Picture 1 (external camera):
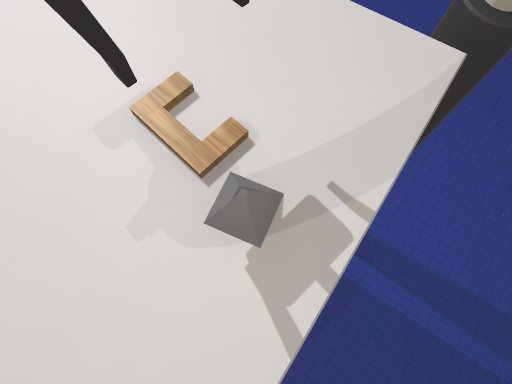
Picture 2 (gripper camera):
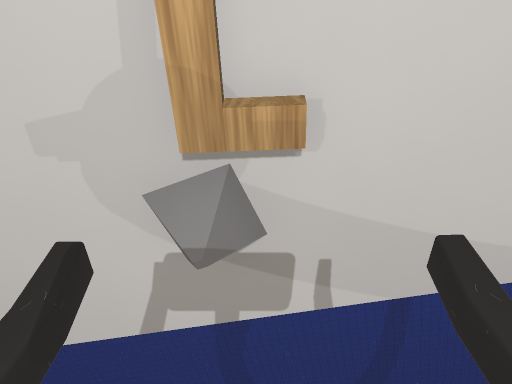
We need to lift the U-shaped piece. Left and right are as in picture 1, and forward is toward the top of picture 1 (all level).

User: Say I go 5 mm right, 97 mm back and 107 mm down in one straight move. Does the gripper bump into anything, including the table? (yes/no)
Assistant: yes
